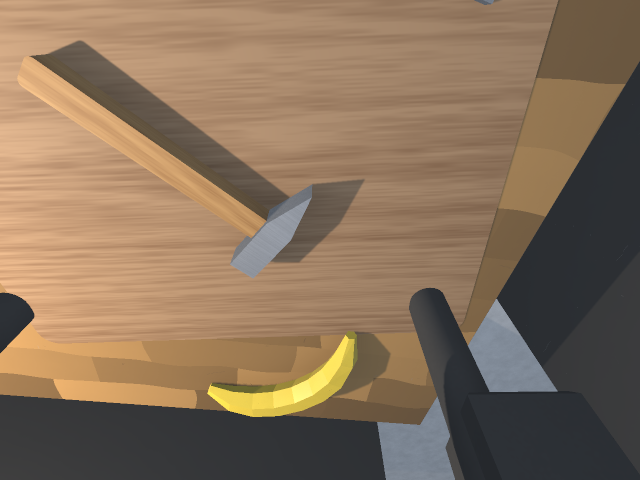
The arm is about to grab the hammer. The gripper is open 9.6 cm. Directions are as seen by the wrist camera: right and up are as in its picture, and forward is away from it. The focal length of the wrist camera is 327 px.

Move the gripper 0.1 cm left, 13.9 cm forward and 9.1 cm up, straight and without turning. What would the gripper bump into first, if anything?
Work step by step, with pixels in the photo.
Path of the gripper's tip: (220, 305) to (280, 130)
Height above the table: 15.4 cm to -1.3 cm
After 15.5 cm, a finger hits the table at (353, 132).
Answer: The table

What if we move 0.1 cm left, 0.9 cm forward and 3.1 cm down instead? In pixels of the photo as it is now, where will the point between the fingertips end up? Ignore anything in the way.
(225, 409)

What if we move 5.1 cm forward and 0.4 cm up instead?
(258, 269)

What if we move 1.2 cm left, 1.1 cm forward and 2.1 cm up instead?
(191, 224)

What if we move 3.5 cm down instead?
(220, 443)
